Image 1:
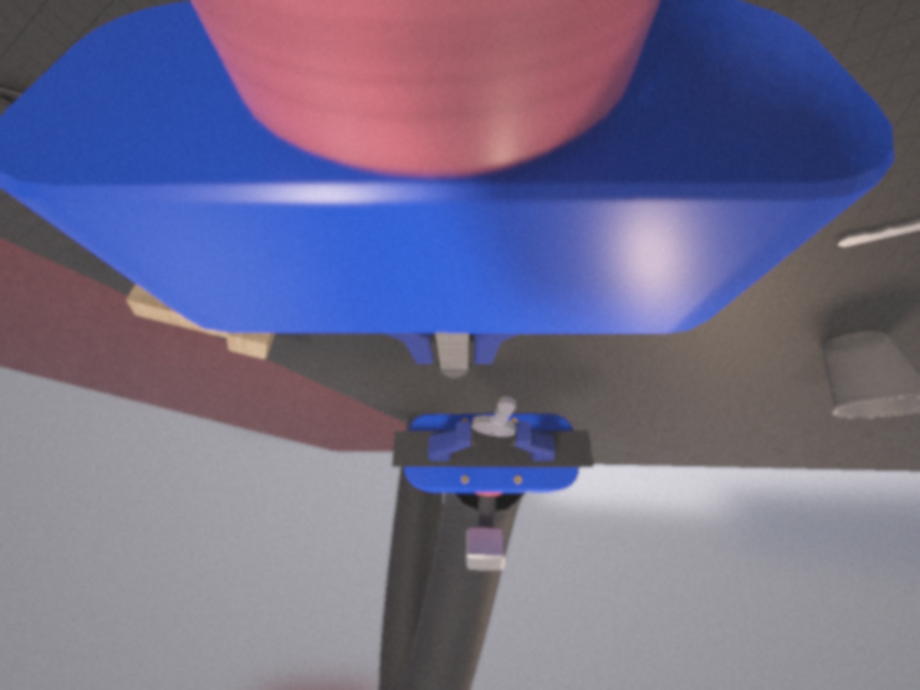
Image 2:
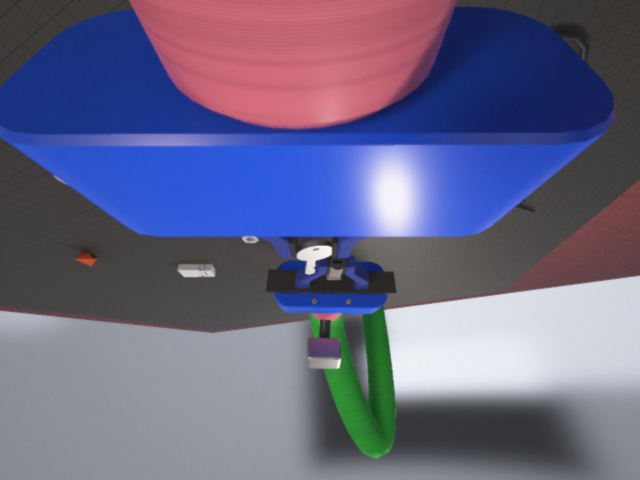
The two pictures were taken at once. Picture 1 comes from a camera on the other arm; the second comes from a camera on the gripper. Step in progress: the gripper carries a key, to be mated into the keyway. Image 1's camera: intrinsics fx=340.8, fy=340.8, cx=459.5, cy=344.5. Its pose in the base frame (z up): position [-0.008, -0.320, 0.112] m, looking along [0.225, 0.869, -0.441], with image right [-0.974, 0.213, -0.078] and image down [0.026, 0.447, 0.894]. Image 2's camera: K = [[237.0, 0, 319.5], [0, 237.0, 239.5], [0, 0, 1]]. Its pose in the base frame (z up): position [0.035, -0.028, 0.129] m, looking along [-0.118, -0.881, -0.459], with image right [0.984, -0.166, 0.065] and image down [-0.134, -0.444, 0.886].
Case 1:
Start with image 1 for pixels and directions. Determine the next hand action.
Swing the key's tail end 3.9° right, pivoting on its tip. Turn it 9.8° clockwise, as seen from its tail end. Move the key 23.1 mm left and 9.2 mm away from the camera. Then push it straight in.
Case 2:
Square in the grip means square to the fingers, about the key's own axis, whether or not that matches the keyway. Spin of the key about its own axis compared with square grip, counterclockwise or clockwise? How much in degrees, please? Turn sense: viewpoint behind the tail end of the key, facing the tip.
counterclockwise, 9.7°
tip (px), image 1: [508, 400]
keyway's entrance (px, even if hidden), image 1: [454, 361]
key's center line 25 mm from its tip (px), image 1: [498, 417]
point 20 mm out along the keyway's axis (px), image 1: [455, 380]
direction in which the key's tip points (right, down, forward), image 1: [0.06, -0.47, -0.88]
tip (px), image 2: [309, 272]
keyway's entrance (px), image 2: [337, 262]
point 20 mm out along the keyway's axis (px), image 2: [340, 251]
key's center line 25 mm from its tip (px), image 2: [312, 260]
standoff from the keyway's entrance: 9.5 mm
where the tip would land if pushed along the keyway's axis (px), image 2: [309, 276]
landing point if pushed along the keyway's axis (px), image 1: [511, 392]
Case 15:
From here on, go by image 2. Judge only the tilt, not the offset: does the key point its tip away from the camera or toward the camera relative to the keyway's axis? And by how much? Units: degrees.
away, 0.8°
